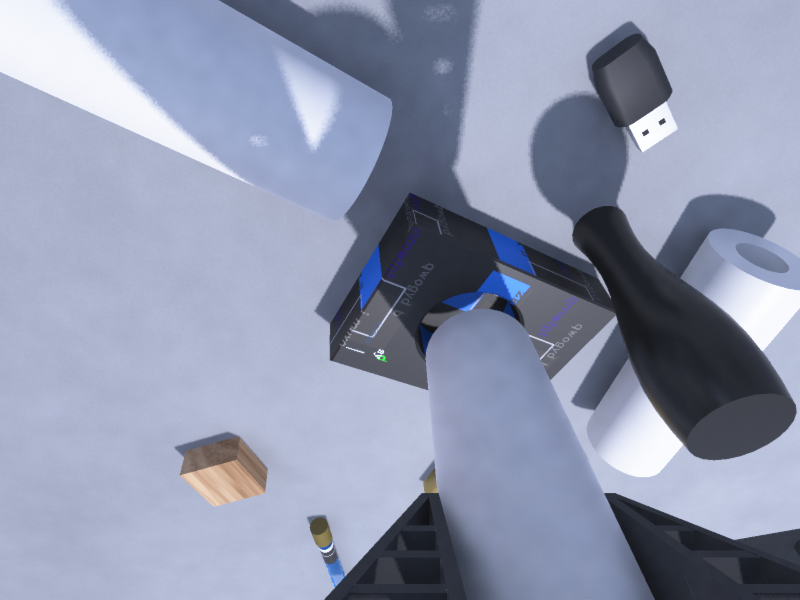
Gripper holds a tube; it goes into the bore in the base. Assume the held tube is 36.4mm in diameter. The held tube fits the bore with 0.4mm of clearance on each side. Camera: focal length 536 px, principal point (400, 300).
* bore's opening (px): (469, 335)
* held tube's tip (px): (479, 357)
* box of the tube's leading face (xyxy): [426, 309, 532, 401]
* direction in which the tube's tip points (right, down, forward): [0.00, -0.40, 0.92]
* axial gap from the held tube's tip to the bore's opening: 11.2 mm
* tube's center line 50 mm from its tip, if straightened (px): (517, 490)
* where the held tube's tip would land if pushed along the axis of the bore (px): (472, 334)
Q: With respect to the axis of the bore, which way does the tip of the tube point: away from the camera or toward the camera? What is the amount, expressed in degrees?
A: away, 17°
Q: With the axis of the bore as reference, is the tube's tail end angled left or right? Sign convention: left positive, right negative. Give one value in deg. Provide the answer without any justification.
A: 0
